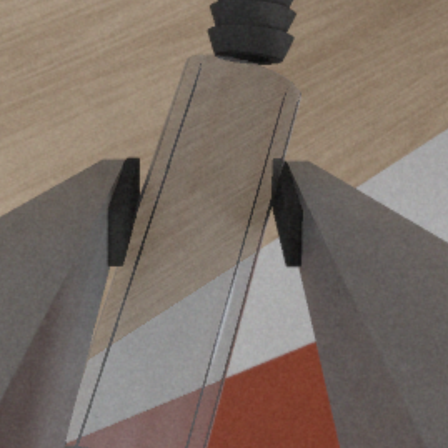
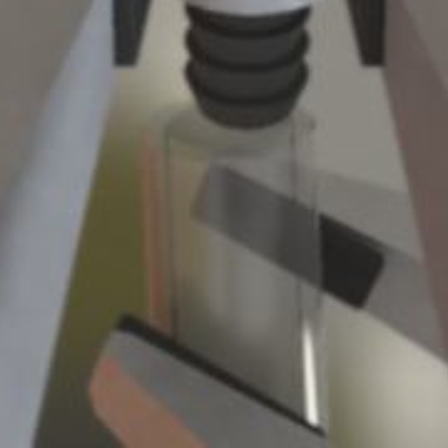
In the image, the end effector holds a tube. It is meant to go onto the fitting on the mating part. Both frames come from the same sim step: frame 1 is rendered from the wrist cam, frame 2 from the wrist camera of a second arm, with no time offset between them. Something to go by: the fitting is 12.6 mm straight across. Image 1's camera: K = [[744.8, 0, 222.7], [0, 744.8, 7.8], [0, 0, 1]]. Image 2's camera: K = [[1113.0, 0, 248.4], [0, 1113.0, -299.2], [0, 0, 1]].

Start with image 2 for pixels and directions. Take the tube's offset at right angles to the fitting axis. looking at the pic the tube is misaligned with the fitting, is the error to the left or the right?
to the left
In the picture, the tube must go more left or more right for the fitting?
More right
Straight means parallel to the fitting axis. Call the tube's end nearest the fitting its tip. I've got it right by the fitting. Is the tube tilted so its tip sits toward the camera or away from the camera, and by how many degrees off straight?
Tip away from the camera, 13°
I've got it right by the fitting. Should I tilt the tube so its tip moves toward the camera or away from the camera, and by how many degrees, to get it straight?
Tip toward the camera, 13°
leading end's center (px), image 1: (243, 78)
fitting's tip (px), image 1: (248, 58)
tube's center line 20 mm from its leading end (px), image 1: (201, 216)
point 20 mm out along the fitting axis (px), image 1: (235, 203)
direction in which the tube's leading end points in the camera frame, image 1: [0.29, -0.89, 0.36]
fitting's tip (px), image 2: (245, 100)
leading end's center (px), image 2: (228, 123)
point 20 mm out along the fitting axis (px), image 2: (242, 271)
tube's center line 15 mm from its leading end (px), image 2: (234, 272)
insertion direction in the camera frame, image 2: [0.02, -0.97, -0.23]
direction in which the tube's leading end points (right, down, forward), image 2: [-0.04, -1.00, 0.00]
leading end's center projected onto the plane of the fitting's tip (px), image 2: (228, 99)
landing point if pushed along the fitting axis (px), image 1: (244, 59)
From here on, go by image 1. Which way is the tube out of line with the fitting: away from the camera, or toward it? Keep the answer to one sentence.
It is out of line away from the camera.
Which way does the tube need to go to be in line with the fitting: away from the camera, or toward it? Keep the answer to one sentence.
It needs to go toward the camera.
